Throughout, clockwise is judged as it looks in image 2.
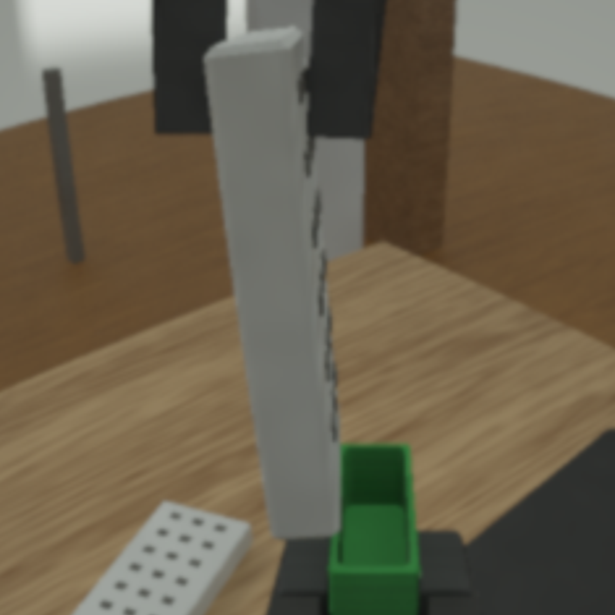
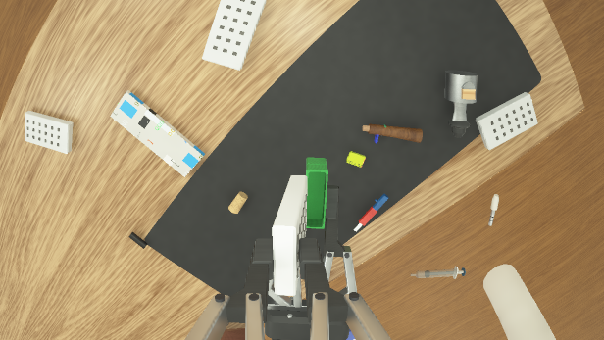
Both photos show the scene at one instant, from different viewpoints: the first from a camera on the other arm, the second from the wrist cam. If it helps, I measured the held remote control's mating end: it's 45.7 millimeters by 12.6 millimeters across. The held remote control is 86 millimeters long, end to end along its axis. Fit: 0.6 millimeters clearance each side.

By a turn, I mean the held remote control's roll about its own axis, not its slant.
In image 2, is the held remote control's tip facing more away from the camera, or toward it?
Away
